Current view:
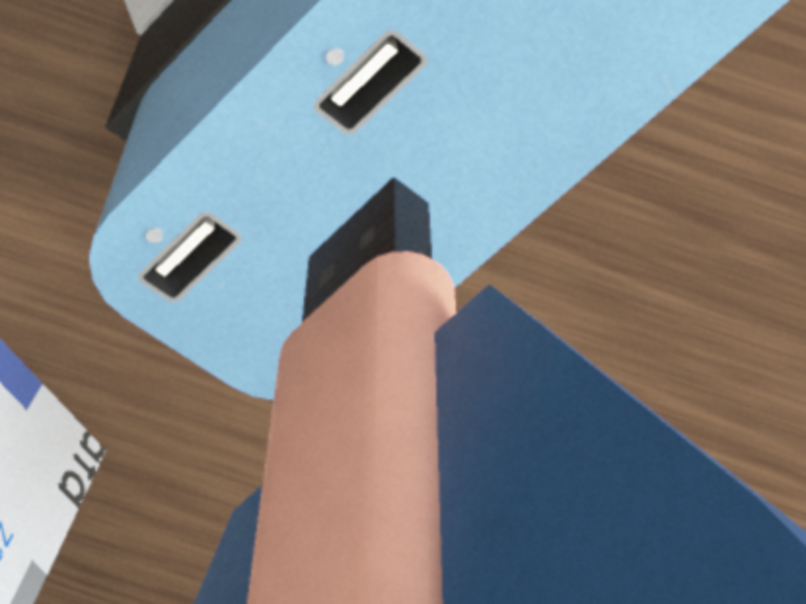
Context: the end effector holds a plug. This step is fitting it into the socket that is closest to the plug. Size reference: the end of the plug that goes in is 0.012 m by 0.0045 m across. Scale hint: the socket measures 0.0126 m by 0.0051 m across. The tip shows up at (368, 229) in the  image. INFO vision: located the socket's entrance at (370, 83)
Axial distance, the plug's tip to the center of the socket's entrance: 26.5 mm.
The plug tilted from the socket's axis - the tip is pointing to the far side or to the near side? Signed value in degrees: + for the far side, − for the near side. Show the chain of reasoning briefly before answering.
Tip at (368, 229)
30 mm back along its center line: (360, 515)
If it were straight, that would be at (377, 516)
The difference has a component of 2.2 px to the near side
At about 10.93 px/mm, that's 2.2 / 10.93 = 0.2 mm
Its back end leans asin(0.2 / 30) = 0° that way
Final answer: 0
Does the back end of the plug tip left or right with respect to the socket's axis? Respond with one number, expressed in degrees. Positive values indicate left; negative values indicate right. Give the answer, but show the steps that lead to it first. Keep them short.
Tip at (368, 229)
30 mm back along its center line: (360, 515)
If it were straight, that would be at (377, 516)
The difference has a component of 17.1 px left
At about 15.37 px/mm, that's 17.1 / 15.37 = 1.1 mm
Its back end leans asin(1.1 / 30) = 2° that way, so its tip points right
Final answer: 2
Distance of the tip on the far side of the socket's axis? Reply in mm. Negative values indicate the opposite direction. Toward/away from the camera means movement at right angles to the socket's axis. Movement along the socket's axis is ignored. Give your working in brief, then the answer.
Tip at (368, 229), socket at (370, 83)
Gap along the axis ≈ 26.5 mm
Pushed straight in, it lands at (363, 85)
Its miss has a component of 1.8 px to the far side
Scale that way ≈ 7.64 px/mm
Offset = 1.8 / 7.64 = 0.2 mm
Final answer: 0.2
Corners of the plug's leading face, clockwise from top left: (307, 256), (393, 174), (430, 202), (343, 282)
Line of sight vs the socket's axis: 30°
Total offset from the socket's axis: 0.8 mm
